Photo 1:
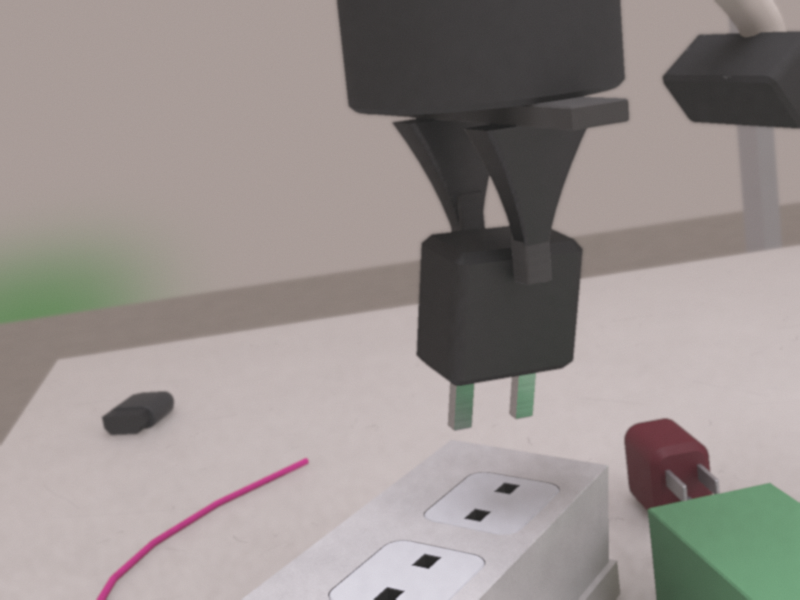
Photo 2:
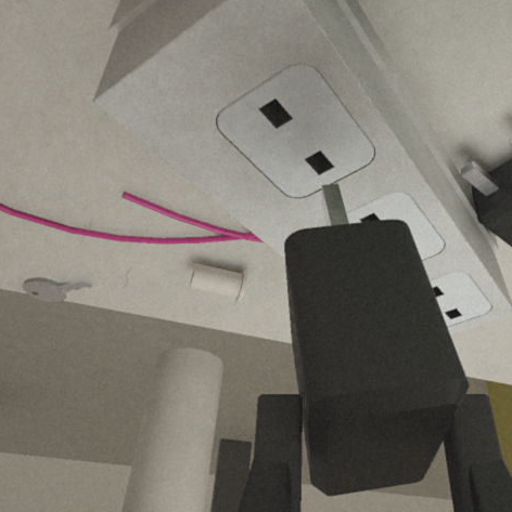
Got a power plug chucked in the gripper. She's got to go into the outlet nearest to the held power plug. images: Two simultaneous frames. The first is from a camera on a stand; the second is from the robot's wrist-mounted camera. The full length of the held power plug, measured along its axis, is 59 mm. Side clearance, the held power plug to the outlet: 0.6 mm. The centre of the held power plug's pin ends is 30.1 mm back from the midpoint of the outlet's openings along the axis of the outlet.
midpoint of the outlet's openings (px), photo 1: (492, 501)
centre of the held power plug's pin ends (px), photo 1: (490, 422)
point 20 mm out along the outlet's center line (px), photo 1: (490, 443)
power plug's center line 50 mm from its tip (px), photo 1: (500, 267)
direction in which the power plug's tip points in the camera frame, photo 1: [-0.04, 0.95, 0.32]
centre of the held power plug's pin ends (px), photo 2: (328, 224)
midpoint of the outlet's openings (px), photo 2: (298, 139)
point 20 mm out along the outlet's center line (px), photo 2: (301, 188)
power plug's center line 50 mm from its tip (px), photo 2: (371, 407)
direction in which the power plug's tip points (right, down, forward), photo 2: [-0.15, -0.74, 0.66]
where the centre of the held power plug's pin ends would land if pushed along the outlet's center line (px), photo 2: (321, 148)
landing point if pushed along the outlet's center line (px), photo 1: (493, 511)
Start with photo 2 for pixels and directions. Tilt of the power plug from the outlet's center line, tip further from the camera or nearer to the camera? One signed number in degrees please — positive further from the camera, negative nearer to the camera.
3
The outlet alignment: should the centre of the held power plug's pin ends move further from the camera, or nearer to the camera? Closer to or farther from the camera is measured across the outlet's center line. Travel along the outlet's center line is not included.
nearer
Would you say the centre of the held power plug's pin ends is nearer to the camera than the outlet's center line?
no
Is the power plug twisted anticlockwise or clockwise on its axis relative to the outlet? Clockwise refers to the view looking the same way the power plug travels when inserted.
clockwise
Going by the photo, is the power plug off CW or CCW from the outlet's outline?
It's off 33° CW.
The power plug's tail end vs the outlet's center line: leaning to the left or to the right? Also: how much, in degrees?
right, 5 deg
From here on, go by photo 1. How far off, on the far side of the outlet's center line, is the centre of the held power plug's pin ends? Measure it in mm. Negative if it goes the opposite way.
-7.5
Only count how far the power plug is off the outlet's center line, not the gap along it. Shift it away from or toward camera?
Away
